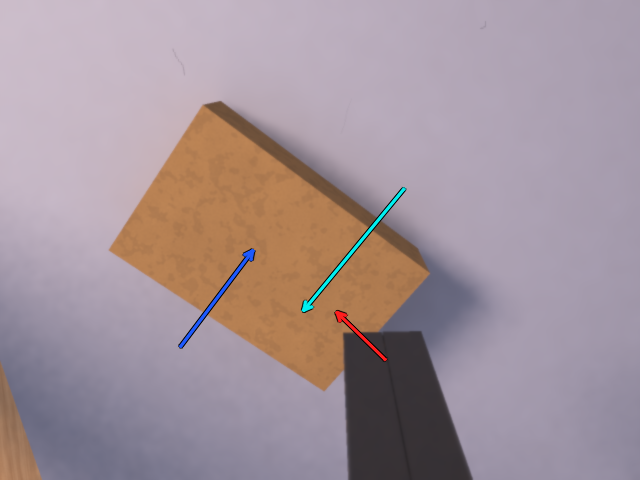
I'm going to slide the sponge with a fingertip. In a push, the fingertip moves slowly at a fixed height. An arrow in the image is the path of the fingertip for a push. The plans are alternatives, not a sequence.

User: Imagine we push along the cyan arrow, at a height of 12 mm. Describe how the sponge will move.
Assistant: It slides, and turns clockwise by about 45° (seen from above).

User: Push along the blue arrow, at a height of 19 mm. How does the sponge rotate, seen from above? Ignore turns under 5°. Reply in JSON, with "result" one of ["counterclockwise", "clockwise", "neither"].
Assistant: {"result": "clockwise"}
